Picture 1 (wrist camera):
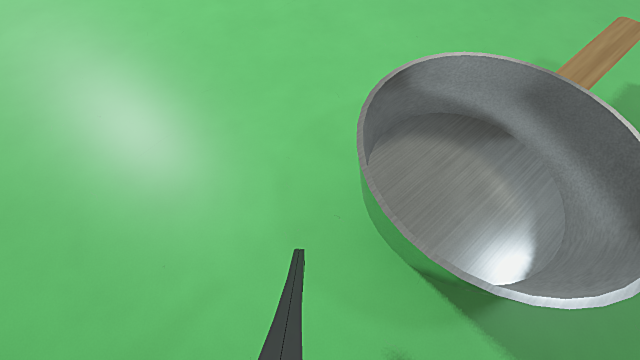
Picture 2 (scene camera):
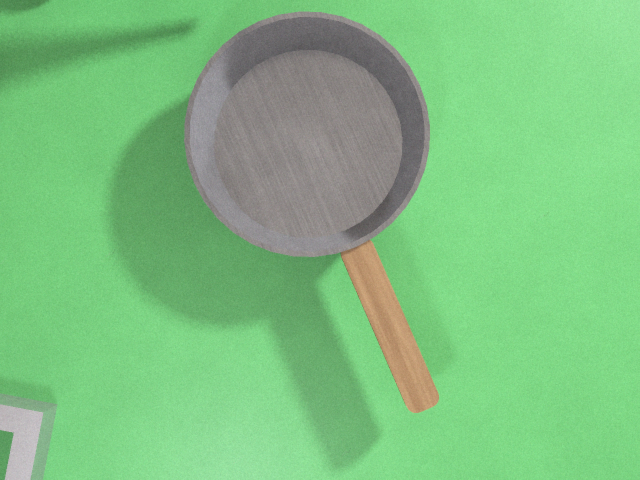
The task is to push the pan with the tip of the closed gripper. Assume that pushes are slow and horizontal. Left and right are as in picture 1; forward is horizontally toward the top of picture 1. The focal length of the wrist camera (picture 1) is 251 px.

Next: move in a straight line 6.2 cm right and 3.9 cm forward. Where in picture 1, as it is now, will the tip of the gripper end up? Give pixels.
(422, 177)

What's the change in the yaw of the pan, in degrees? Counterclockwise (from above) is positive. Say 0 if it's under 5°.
0

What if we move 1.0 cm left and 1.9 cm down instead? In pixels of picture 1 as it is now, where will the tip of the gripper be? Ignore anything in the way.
(283, 262)

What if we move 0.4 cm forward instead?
(300, 245)
